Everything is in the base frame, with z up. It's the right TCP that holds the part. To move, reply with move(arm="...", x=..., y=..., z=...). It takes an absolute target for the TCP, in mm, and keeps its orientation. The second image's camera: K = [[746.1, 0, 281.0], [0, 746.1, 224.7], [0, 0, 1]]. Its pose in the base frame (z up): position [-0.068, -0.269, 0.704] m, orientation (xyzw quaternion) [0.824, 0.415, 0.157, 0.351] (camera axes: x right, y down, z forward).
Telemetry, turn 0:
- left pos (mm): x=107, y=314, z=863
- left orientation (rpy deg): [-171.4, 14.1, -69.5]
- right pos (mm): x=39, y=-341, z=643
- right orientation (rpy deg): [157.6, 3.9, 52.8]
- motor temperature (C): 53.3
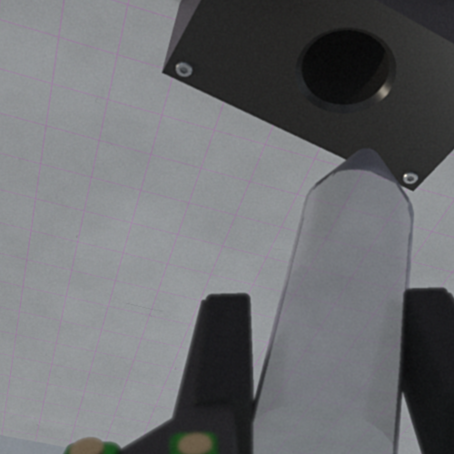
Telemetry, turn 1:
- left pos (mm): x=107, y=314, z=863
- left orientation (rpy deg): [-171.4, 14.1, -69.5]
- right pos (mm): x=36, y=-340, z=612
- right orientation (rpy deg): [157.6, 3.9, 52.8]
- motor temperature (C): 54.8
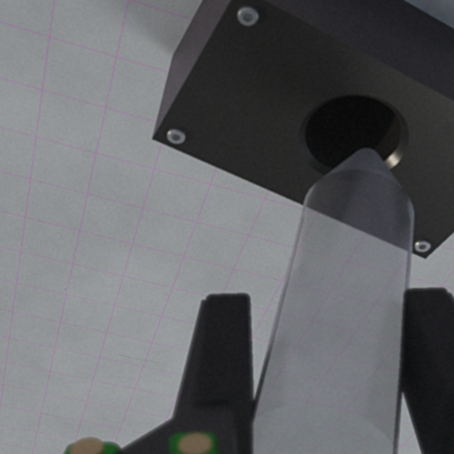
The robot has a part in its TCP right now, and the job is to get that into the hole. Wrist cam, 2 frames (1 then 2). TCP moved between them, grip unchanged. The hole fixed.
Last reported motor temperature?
54.8 C
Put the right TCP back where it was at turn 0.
move(arm="right", x=39, y=-341, z=643)
